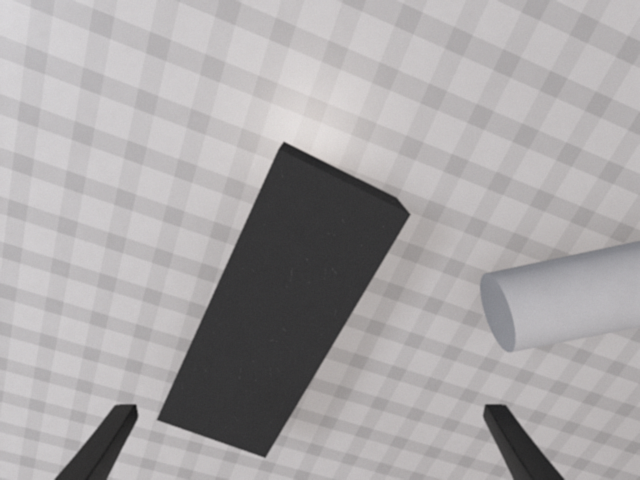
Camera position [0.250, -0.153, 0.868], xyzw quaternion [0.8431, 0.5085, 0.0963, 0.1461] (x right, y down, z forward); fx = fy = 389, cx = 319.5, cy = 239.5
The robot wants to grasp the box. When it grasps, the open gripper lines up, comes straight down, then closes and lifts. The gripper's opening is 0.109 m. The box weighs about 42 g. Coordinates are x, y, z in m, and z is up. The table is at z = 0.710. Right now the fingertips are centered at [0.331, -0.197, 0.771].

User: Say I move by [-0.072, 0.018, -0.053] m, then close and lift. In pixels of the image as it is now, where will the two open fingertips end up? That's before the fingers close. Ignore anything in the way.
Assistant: [118, 153] and [407, 156]

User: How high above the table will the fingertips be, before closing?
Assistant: 0.009 m

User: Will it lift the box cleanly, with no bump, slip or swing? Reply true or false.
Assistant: false
